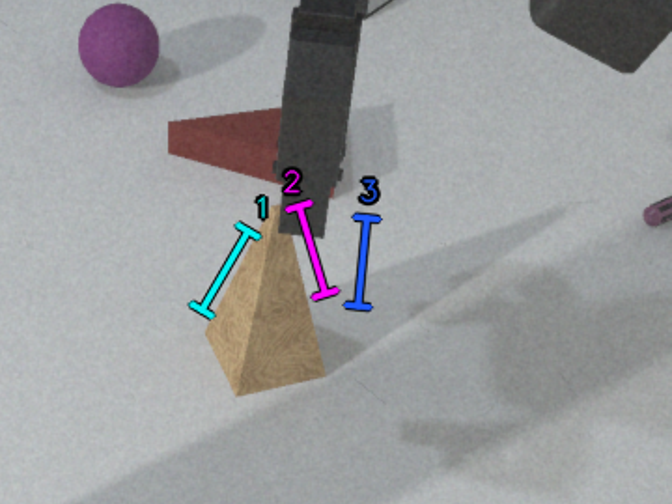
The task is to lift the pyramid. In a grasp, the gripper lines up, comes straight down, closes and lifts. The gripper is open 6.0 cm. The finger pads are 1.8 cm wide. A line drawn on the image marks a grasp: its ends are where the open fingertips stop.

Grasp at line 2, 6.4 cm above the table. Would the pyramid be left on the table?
Yes.
